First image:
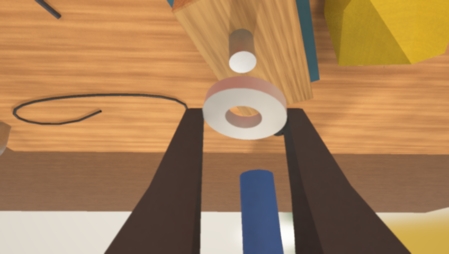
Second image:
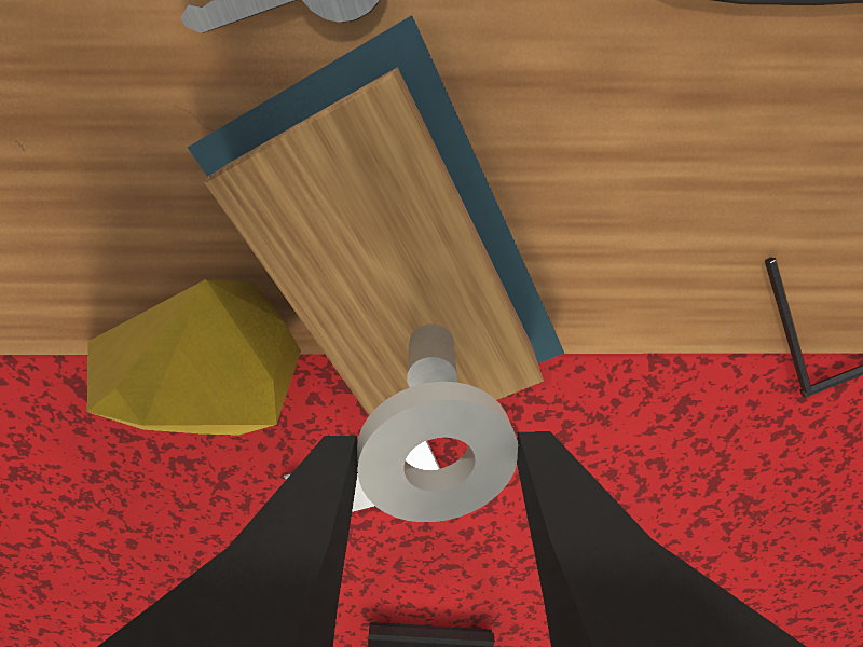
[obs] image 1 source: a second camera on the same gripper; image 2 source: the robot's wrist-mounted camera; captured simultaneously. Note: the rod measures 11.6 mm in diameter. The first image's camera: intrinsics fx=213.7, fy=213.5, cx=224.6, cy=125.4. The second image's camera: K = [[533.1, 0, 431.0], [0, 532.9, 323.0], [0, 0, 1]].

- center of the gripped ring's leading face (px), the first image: (244, 105)
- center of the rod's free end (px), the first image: (242, 62)
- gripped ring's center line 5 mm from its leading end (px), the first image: (243, 116)
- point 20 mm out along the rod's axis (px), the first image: (245, 98)
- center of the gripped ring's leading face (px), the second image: (434, 444)
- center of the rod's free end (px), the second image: (432, 378)
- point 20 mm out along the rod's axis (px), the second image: (432, 435)
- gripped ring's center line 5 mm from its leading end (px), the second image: (439, 462)
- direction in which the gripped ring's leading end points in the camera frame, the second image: [-0.15, -0.49, 0.86]
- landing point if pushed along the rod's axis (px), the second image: (433, 376)
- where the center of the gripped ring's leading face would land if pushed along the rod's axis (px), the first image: (241, 63)

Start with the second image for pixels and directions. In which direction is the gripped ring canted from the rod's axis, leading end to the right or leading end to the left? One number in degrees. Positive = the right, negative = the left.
-8

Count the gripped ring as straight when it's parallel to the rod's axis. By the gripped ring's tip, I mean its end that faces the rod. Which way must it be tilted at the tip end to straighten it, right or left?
right

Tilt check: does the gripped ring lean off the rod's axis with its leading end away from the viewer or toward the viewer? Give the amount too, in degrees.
1 deg toward

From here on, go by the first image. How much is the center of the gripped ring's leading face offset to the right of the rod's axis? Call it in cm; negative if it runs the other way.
0.0
